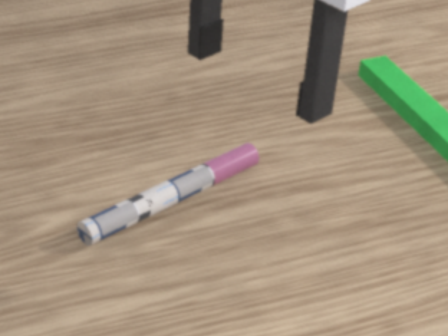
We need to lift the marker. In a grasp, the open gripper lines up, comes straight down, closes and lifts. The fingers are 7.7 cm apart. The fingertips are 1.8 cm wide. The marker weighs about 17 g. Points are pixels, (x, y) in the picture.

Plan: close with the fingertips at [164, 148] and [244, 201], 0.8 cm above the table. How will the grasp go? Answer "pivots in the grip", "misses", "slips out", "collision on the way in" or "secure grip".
secure grip
